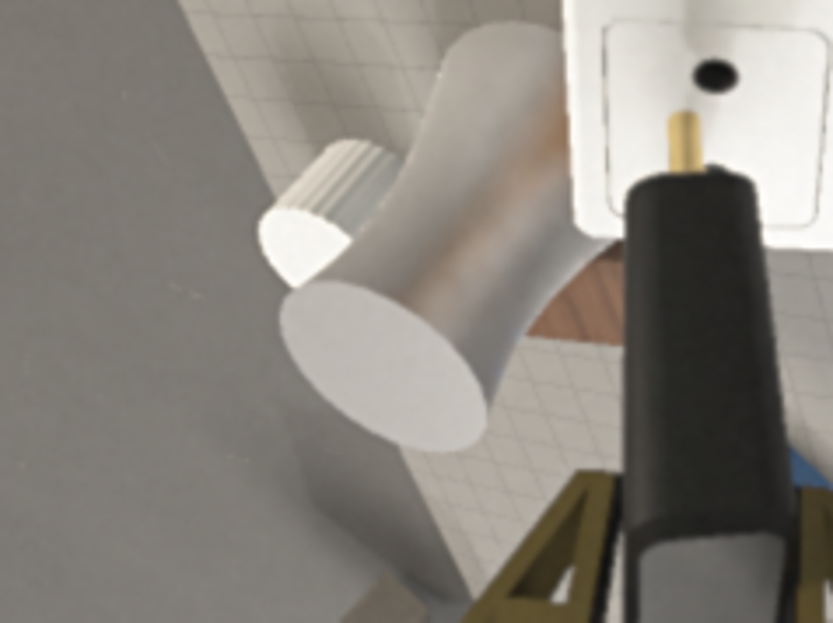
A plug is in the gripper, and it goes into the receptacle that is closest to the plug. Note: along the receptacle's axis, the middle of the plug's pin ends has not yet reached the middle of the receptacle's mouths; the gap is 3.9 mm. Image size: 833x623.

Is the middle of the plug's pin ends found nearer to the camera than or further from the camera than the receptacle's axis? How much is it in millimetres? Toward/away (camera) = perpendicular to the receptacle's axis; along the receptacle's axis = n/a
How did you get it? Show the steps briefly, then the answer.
Tip at [681, 168], receptacle at [714, 129]
Gap along the axis ≈ 3.9 mm
Pushed straight in, it lands at [684, 146]
Its miss has a component of 20.4 px further from the camera
Scale that way ≈ 5.35 px/mm
Offset = 20.4 / 5.35 = 3.8 mm
Answer: Further, 3.8 mm

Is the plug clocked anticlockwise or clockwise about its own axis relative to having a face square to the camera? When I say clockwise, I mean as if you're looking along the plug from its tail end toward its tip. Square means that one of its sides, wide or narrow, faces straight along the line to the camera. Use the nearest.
Clockwise

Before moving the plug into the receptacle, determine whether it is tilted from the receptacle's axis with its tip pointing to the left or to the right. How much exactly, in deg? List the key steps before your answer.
Tip at [681, 168]
50 mm back along its center line: [703, 575]
If it were straight, that would be at [624, 565]
The difference has a component of 79.9 px to the right
At about 10.28 px/mm, that's 79.9 / 10.28 = 7.8 mm
Its tail end leans asin(7.8 / 50) = 9° that way, so its tip points to the left
Answer: Left, 9°

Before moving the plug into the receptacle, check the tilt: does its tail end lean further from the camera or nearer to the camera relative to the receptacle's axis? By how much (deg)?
Further, 2°

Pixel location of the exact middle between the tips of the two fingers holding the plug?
[706, 503]

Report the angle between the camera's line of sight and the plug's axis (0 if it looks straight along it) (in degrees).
49°
